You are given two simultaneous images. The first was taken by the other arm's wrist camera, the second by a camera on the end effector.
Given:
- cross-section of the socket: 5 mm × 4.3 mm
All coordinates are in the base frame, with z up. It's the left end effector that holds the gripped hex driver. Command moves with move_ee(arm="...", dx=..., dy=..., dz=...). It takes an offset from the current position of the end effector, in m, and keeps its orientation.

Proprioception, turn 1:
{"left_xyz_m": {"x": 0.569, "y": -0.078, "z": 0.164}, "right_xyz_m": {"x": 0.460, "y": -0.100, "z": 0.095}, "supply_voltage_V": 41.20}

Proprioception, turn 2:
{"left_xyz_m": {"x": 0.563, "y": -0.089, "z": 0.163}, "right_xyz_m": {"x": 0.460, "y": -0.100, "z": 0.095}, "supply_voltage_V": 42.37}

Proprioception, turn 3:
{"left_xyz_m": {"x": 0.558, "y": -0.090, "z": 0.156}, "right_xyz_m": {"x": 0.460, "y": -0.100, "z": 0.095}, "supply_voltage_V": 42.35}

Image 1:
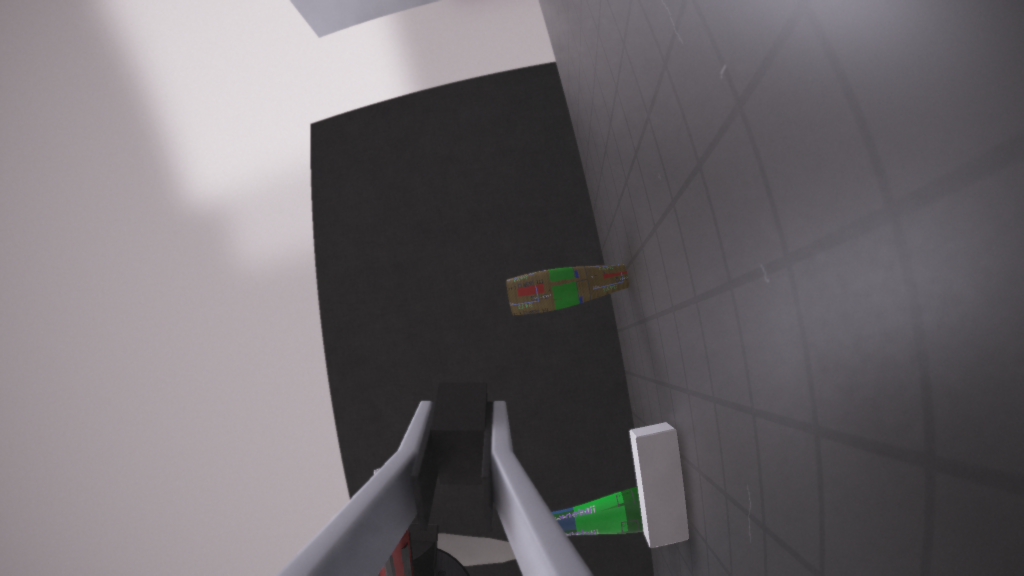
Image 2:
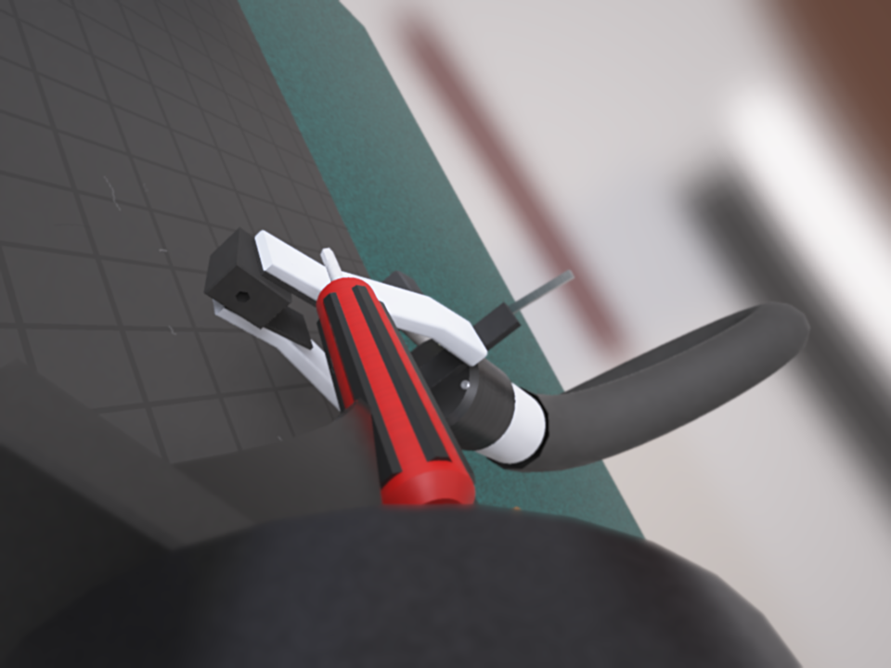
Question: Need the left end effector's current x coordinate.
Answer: 0.558 m
